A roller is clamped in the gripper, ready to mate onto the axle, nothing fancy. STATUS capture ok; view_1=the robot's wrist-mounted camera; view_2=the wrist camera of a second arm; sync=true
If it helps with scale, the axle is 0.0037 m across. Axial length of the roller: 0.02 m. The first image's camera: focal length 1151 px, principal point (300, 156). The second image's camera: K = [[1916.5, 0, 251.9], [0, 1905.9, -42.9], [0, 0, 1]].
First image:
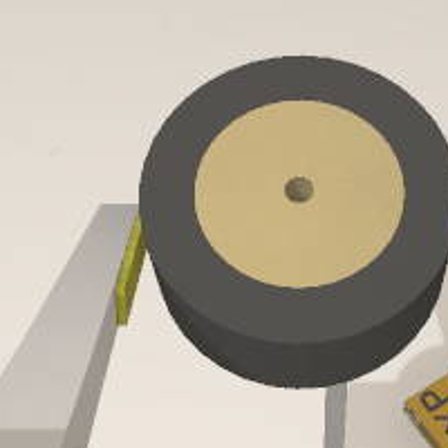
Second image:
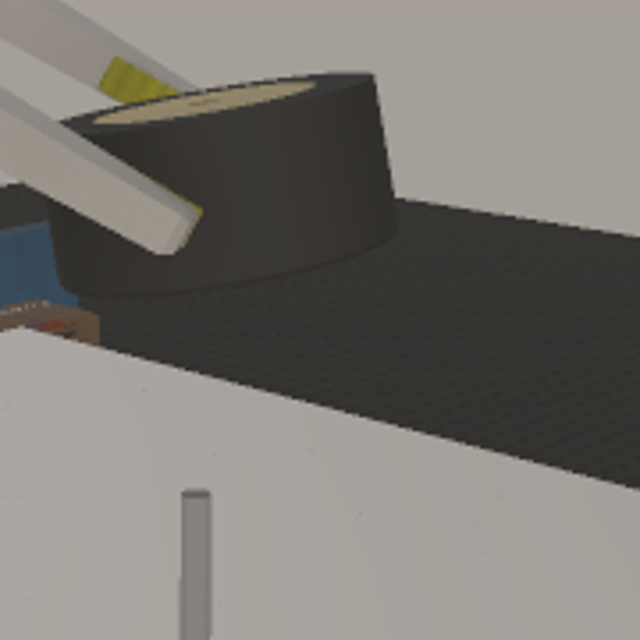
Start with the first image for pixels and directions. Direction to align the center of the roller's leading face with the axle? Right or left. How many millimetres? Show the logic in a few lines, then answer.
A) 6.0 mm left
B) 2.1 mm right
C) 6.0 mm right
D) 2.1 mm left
Lower end at (300, 249), axle at (337, 360)
Gap along the axis ≈ 28.1 mm
Pushed straight on, it lands at (301, 345)
Its miss has a component of 36.5 px left
Scale that way ≈ 6.04 px/mm
Offset = 36.5 / 6.04 = 6.0 mm
So: C
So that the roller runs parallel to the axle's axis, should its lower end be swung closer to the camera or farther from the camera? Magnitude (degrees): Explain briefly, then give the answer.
If it were straight, the roller would be seen about 34° from end-on
It's seen about 24° from end-on
Its tail end leans 34 - 24 = 10° closer to the camera, so its lower end points farther from the camera
So: closer, 10°
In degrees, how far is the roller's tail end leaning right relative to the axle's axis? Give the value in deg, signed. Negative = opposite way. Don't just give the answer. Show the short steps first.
Lower end at (300, 249)
10 mm back along its center line: (300, 220)
If it were straight, that would be at (300, 209)
The difference has a component of 0.2 px left
At about 7.14 px/mm, that's 0.2 / 7.14 = 0.0 mm
Its tail end leans asin(0.0 / 10) = 0° that way
So: 0
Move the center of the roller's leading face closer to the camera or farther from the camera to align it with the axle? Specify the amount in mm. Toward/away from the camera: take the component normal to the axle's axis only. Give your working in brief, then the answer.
The first image: lower end at (300, 249), axle at (337, 360)
The second image: lower end at (230, 257), axle at (196, 494)
Let g be the gap along the axis, d the offset away from the first image's camera, and s the offset to the right in the first image
s ≈ -6.0 mm
In the first image it looks 15.7 mm out along the axis: 0.48 g + 0.88 d + 0.03 s = 15.7
In the second image it looks 28.3 mm out along the axis: 0.95 g - 0.08 d - 0.32 s = 28.3
Solving: g = 28.0 mm, d = 2.8 mm
So: closer, 2.8 mm
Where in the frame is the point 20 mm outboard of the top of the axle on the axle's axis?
(340, 295)
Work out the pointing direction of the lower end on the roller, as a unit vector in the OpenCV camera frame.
[0.01, 0.48, 0.88]
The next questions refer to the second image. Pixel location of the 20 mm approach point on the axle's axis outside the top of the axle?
(197, 332)
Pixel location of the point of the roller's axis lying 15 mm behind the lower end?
(210, 138)
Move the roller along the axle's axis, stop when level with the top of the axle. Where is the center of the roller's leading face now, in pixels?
(228, 480)
